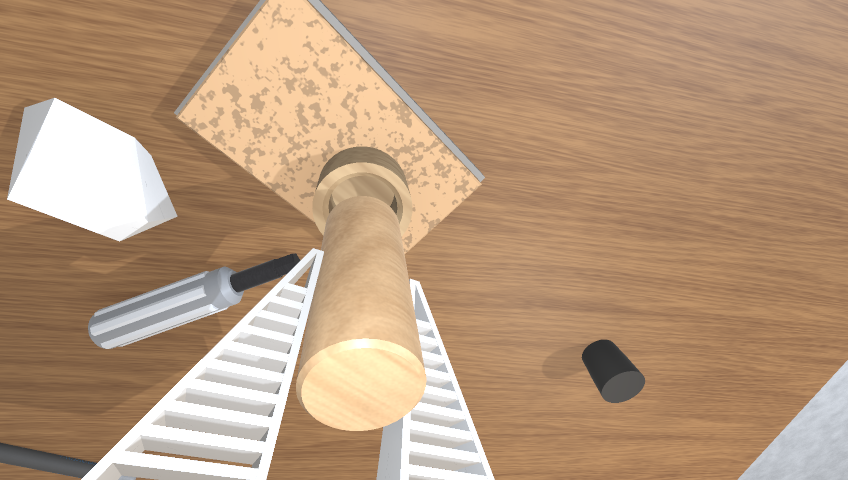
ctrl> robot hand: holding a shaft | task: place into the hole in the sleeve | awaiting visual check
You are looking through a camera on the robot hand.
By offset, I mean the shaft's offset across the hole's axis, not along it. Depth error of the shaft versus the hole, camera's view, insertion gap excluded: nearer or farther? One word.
farther
